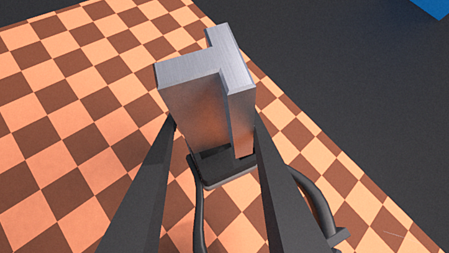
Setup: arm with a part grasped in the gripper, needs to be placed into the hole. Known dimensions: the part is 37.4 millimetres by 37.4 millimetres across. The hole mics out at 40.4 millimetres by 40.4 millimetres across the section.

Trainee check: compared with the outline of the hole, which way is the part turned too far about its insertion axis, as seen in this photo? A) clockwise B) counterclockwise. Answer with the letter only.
A

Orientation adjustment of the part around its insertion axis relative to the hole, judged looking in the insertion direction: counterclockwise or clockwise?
counterclockwise

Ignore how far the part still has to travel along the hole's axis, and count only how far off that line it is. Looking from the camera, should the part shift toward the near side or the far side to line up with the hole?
Far side

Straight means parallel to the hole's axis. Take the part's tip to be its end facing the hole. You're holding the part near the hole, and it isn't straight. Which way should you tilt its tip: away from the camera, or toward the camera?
away

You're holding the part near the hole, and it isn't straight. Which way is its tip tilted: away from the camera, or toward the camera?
toward

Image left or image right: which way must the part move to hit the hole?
Image right

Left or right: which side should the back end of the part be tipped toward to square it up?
Right
